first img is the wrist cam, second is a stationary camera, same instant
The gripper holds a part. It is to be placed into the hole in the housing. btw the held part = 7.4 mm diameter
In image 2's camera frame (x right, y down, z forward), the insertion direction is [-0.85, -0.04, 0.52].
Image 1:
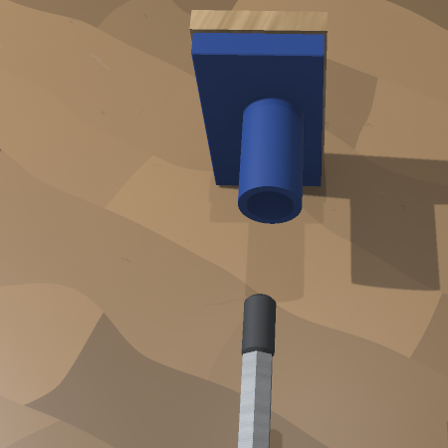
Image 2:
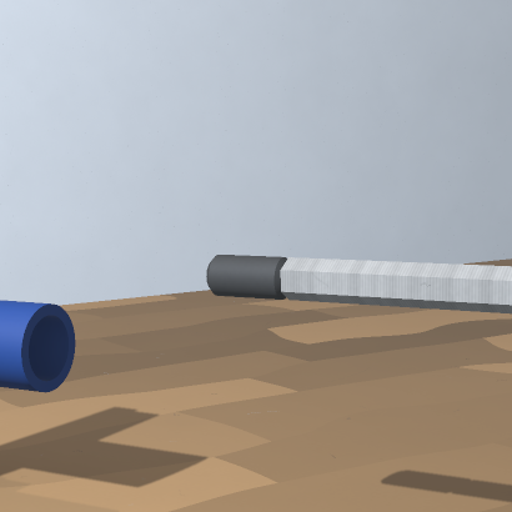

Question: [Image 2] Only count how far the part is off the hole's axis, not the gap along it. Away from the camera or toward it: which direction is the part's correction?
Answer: Away from the camera.

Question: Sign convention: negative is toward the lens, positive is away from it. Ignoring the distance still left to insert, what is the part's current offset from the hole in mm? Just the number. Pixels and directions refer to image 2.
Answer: -3.2
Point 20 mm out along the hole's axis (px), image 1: [267, 269]
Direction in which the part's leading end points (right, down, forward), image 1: [0.00, -0.91, 0.42]
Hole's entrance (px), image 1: [270, 205]
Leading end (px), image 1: [260, 299]
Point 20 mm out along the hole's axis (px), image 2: [133, 356]
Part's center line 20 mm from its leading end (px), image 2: [316, 280]
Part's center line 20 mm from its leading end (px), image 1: [256, 379]
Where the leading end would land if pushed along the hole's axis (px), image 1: [266, 167]

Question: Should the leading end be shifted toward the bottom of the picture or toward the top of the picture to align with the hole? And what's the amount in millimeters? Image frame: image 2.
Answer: 16.1 mm down

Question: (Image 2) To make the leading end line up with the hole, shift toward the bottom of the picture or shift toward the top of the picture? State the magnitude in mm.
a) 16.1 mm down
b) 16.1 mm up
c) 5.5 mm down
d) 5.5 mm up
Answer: a
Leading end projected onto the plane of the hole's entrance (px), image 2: [45, 266]
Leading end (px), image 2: [213, 274]
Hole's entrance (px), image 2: [49, 348]
